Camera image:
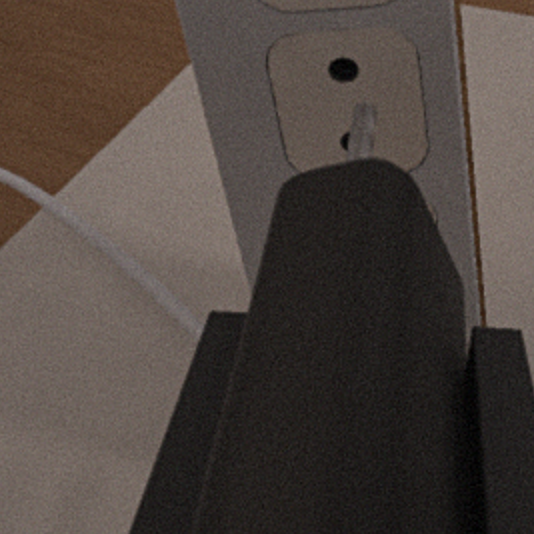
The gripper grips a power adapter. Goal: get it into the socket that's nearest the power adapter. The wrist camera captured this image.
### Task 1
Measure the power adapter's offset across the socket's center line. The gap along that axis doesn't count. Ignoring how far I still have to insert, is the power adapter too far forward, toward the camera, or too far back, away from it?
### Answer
It's too far forward.

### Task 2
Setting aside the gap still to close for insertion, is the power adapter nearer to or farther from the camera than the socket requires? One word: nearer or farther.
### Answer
nearer

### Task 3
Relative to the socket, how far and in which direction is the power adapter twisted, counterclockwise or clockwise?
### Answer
It's twisted 13° counterclockwise.

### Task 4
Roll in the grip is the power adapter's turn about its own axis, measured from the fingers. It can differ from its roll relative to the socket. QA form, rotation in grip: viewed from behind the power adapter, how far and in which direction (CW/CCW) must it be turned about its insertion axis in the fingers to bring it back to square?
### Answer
23° CW

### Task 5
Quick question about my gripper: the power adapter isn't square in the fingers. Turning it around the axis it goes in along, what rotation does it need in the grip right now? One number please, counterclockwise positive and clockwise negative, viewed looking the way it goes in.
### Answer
-23°

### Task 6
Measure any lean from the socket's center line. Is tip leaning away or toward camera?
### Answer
toward

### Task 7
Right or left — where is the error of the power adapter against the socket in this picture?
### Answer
Right
